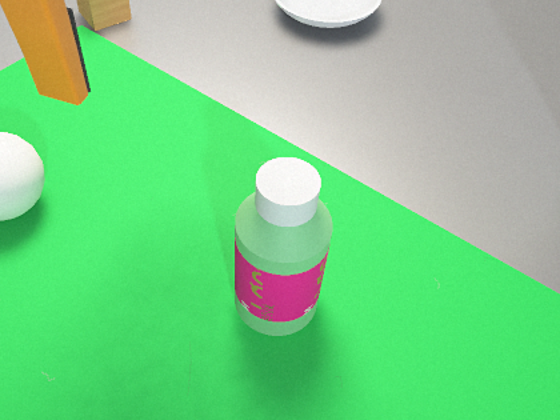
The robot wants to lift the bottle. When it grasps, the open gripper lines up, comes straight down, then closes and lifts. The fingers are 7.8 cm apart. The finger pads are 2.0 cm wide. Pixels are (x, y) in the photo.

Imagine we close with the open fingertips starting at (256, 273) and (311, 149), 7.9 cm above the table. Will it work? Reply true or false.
true
